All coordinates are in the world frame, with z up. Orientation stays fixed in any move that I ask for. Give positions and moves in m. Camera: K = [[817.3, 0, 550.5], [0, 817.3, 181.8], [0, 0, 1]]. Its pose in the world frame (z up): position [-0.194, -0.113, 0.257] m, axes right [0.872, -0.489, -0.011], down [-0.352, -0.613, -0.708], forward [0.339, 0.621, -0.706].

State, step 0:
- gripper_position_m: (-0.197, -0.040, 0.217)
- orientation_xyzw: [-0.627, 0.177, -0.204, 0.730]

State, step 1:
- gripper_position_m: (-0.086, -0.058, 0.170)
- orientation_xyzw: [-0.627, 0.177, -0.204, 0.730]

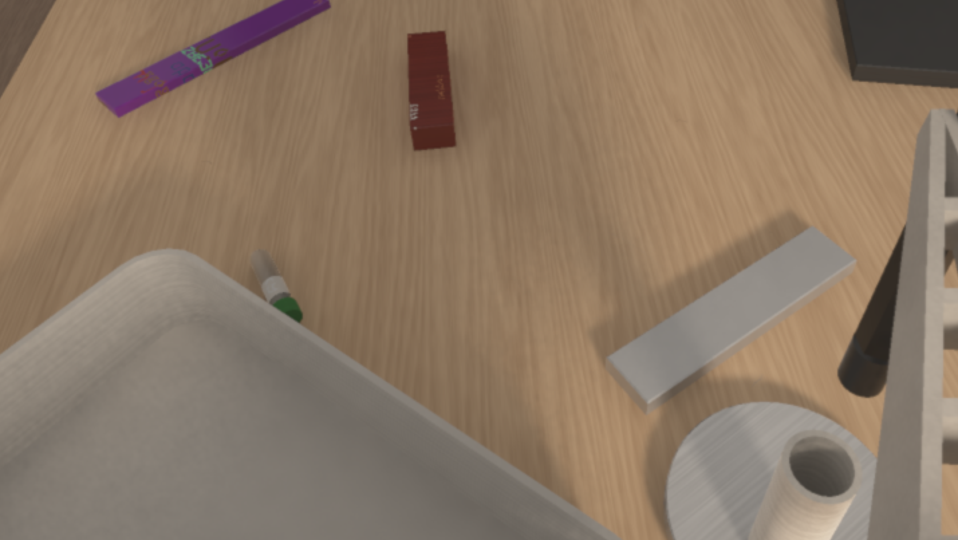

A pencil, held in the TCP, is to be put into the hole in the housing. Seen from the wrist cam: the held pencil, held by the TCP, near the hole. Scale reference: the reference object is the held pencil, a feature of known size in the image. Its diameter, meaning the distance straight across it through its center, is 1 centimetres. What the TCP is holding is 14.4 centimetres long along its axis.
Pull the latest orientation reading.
[-0.627, 0.177, -0.204, 0.730]
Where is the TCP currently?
(-0.086, -0.058, 0.170)
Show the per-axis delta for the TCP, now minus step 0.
(0.111, -0.018, -0.047)
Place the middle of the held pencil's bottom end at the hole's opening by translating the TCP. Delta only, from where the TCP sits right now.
(-0.001, -0.001, -0.037)
